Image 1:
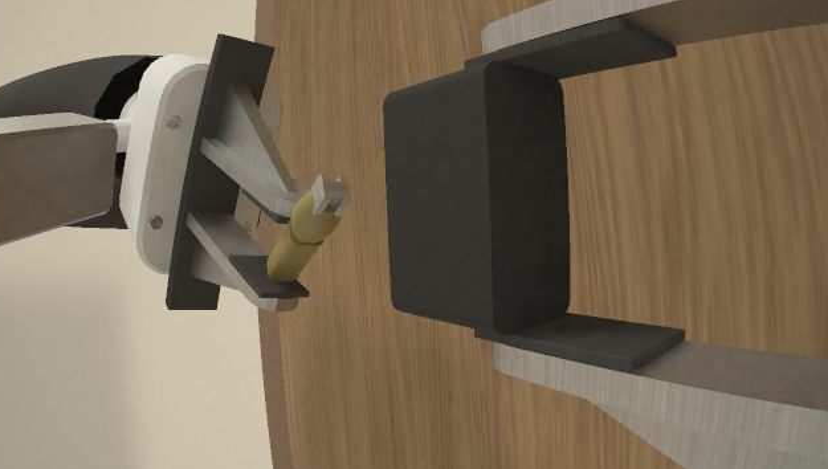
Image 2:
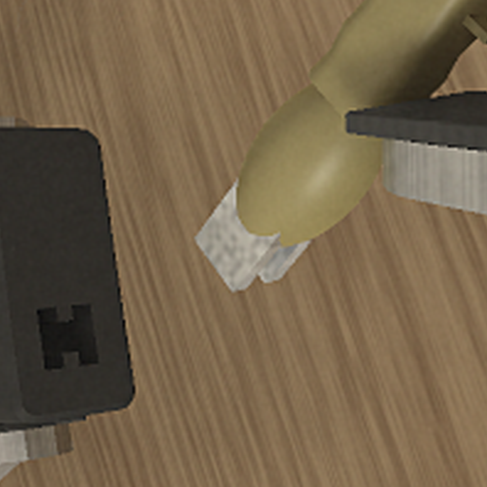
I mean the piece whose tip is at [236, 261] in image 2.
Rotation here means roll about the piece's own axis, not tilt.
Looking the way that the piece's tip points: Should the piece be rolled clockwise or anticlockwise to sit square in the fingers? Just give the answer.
anticlockwise

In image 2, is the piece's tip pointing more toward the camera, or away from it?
away

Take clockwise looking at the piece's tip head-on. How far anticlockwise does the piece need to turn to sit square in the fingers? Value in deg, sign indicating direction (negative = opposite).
-7

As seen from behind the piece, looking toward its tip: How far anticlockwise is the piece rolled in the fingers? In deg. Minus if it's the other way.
-7

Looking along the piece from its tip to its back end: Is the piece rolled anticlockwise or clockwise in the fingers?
anticlockwise
